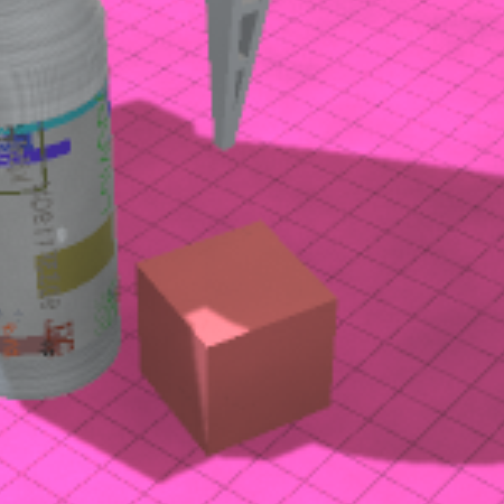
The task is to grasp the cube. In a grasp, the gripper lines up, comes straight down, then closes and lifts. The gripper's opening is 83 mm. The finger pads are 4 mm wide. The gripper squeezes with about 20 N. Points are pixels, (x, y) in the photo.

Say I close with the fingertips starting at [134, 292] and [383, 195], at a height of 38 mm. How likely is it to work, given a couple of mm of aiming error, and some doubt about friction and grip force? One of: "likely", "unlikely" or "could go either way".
could go either way
